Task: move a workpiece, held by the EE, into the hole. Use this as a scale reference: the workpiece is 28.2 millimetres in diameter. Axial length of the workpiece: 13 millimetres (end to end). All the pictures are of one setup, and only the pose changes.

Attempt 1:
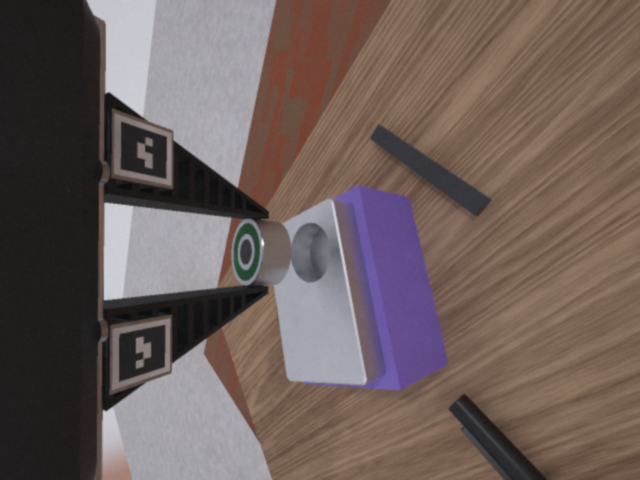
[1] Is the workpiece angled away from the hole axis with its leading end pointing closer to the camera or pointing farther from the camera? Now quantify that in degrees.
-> Closer, 3 degrees

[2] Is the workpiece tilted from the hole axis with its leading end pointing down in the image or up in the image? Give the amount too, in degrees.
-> Down, 2 degrees

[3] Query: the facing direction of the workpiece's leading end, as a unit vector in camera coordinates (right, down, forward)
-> [0.76, 0.05, 0.65]

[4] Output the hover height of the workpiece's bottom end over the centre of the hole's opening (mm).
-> 18.7 mm

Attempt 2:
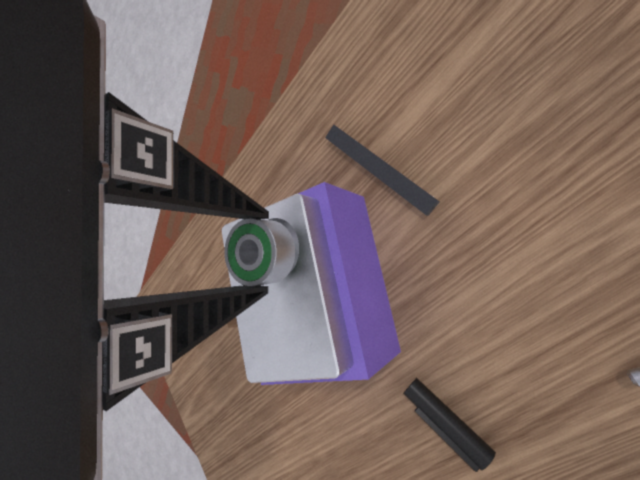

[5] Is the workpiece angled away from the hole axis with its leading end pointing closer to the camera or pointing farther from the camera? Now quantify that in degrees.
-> Farther, 3 degrees

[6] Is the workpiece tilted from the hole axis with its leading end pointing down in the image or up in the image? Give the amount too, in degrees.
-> Up, 1 degree

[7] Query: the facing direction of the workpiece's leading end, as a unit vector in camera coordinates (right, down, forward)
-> [0.48, -0.01, 0.88]

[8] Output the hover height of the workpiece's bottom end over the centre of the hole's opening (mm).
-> 5.6 mm

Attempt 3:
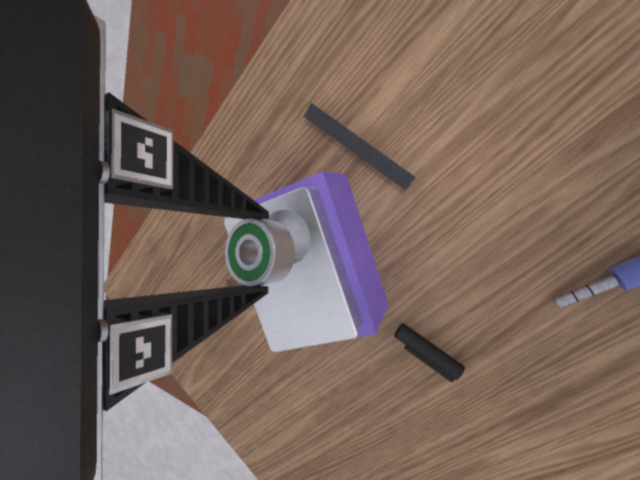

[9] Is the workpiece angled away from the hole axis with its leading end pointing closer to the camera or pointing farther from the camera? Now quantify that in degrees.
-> Closer, 7 degrees

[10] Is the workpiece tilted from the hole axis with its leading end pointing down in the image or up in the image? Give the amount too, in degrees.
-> Down, 15 degrees

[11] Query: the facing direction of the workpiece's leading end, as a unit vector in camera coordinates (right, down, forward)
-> [0.52, 0.01, 0.86]

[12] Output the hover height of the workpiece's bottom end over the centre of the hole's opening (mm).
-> 22.4 mm

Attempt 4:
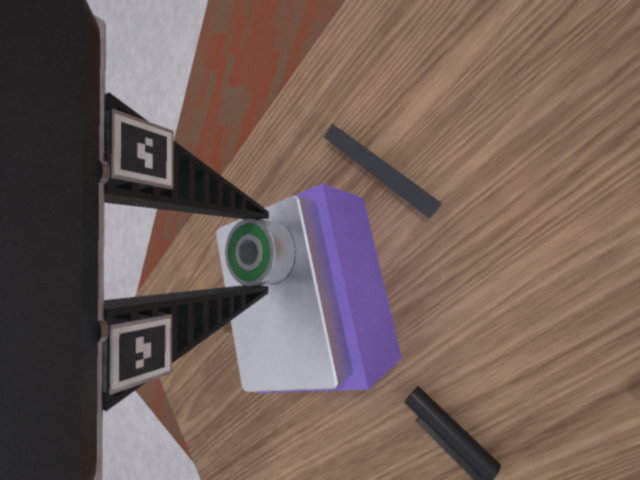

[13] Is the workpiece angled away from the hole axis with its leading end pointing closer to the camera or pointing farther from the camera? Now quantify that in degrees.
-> 0 degrees

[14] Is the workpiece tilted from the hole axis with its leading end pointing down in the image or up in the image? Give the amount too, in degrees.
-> 0 degrees

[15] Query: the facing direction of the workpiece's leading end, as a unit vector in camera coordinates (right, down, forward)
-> [0.52, 0.01, 0.86]

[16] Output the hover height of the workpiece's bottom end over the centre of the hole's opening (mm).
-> 0.2 mm
